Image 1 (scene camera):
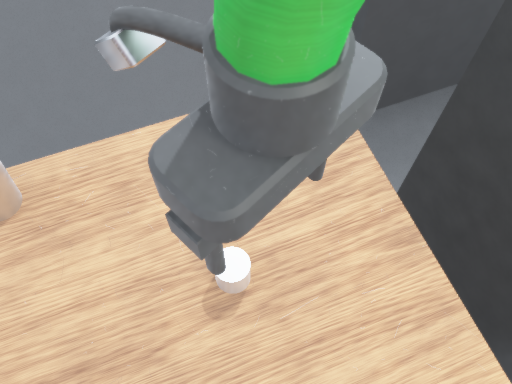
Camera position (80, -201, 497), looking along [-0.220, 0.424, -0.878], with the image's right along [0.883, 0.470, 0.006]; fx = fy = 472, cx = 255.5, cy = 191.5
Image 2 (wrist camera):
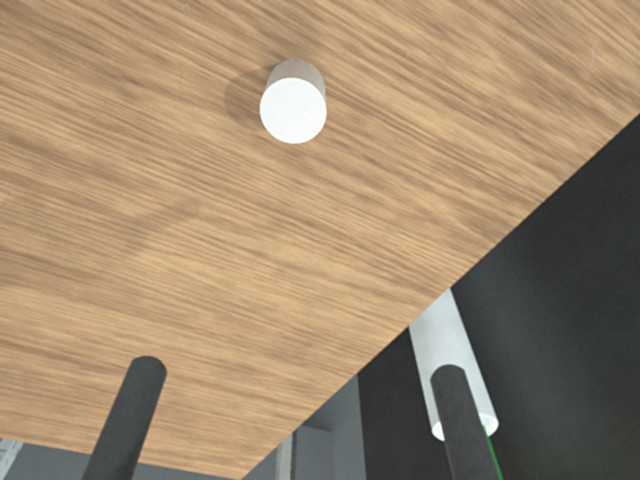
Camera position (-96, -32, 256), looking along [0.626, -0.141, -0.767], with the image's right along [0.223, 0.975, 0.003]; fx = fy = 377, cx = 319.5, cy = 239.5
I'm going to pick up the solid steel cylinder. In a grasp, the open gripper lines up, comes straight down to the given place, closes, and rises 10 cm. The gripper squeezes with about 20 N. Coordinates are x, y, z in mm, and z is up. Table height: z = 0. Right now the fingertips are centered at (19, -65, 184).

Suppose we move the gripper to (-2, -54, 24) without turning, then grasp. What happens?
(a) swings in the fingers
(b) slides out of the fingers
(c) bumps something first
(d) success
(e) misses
b

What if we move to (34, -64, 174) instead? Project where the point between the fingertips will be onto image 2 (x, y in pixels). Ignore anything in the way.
(314, 366)

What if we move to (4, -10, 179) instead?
(457, 309)
